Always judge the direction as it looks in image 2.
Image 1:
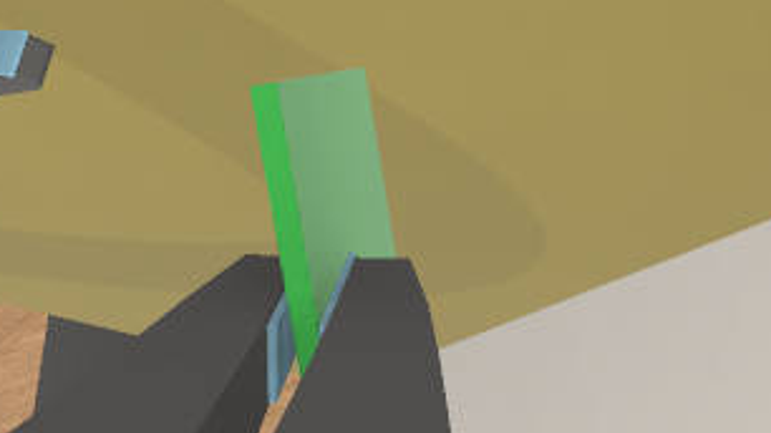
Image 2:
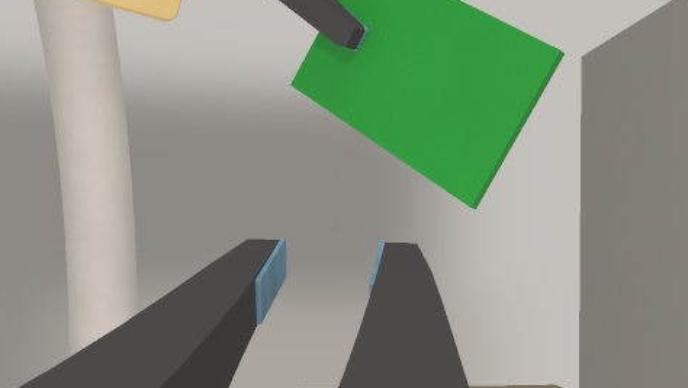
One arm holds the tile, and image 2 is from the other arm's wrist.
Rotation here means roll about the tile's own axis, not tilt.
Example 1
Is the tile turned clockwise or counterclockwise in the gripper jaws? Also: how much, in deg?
clockwise, 10°
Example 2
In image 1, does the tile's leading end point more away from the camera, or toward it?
away
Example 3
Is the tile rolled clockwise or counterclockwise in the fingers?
clockwise
